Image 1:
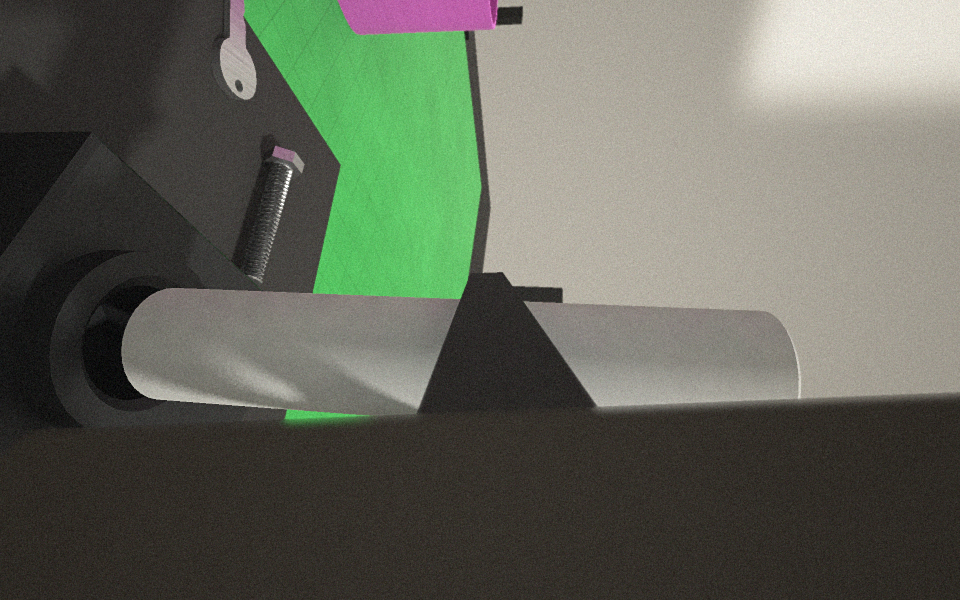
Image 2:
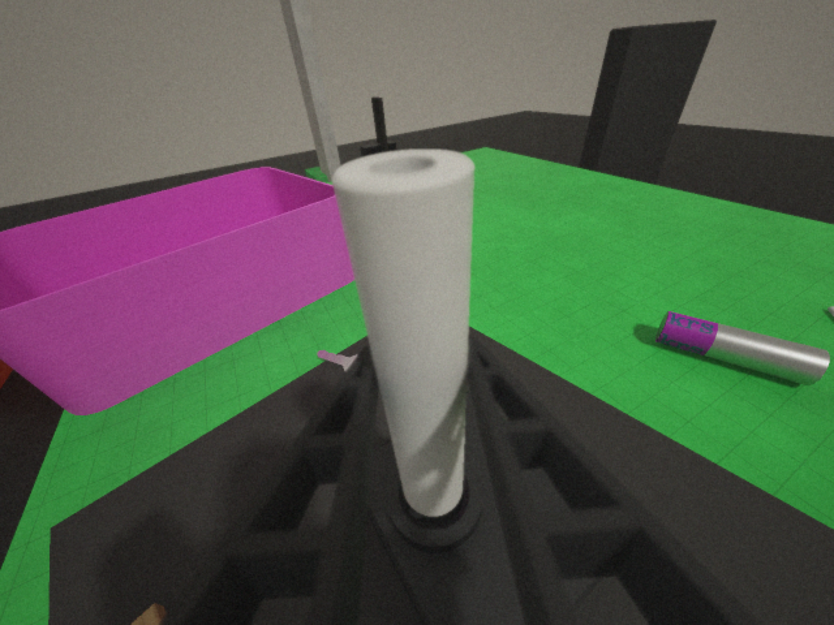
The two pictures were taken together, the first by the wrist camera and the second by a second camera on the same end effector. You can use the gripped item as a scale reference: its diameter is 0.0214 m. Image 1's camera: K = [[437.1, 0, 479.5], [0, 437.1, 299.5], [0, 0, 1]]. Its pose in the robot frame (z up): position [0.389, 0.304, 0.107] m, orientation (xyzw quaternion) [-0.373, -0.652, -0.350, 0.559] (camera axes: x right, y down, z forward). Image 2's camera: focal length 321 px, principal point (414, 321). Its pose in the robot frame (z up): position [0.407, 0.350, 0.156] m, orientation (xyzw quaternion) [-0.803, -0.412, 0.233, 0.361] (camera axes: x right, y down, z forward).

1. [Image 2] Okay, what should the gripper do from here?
It's lined up and straight, so slide it straight in.
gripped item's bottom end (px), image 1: (173, 343)
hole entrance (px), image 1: (150, 342)
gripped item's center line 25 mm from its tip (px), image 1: (294, 350)
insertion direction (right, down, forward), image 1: [-0.99, -0.04, 0.13]
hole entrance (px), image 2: (433, 490)
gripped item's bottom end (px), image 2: (432, 483)
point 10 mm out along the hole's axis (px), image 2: (432, 477)
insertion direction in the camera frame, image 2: [0.08, 0.77, 0.63]
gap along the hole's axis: 5 mm
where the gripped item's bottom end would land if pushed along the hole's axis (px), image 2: (433, 490)
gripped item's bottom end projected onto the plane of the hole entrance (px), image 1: (149, 341)
